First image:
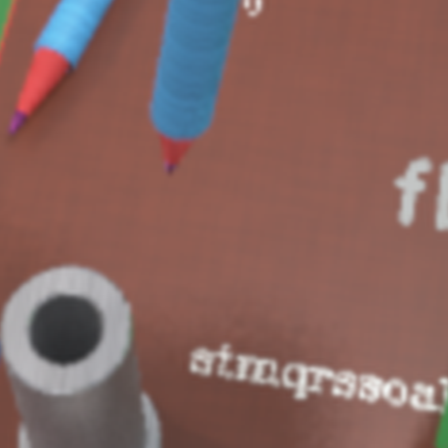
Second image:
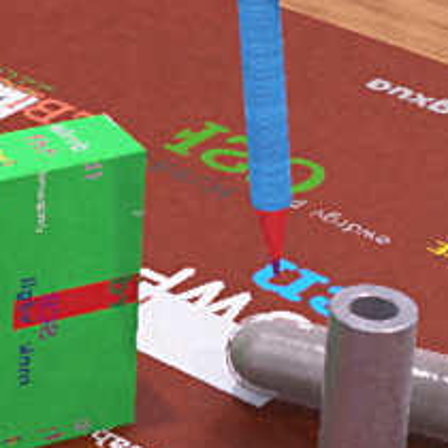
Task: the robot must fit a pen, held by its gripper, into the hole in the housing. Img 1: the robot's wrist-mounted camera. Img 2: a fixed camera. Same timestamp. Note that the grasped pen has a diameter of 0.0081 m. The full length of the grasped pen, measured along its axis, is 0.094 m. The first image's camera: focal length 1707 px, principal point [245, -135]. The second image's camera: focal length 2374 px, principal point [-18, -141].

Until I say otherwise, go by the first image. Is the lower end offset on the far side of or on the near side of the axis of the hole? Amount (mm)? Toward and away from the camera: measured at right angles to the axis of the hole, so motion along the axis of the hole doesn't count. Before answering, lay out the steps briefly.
The first image: lower end at [169, 171], hole at [65, 327]
The second image: lower end at [276, 276], hole at [373, 306]
Let g be the gap along the axis, d the offset away from the first image's camera, and s the offset to the right in the first image
s ≈ 16.9 mm
In the first image it looks 16.9 mm out along the axis: 0.39 g + 0.92 d - 0.08 s = 16.9
In the second image it looks 3.8 mm out along the axis: 0.86 g - 0.5 d + 0.1 s = 3.8
Solving: g = 11.2 mm, d = 15.1 mm
Answer: 15.1 mm to the far side
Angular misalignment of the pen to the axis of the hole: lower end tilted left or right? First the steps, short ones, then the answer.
Lower end at [169, 171]
30 mm back along its center line: [192, 58]
If it were straight, that would be at [161, 58]
The difference has a component of 31.1 px right
At about 8.09 px/mm, that's 31.1 / 8.09 = 3.8 mm
Its top leans asin(3.8 / 30) = 7° that way, so its lower end points left
Answer: left
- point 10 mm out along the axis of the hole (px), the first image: [59, 298]
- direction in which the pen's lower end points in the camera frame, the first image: [-0.13, 0.60, 0.79]
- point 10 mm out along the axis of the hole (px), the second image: [377, 264]
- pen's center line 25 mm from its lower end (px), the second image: [269, 162]
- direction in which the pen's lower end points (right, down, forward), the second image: [0.09, 0.95, 0.28]
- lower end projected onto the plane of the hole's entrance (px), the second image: [273, 324]
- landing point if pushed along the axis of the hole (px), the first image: [172, 207]
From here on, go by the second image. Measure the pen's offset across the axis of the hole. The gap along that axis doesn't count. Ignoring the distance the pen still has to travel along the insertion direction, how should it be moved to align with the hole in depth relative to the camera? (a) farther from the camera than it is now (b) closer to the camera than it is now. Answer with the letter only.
a
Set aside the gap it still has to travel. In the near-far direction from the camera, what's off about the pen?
It's too near the camera.
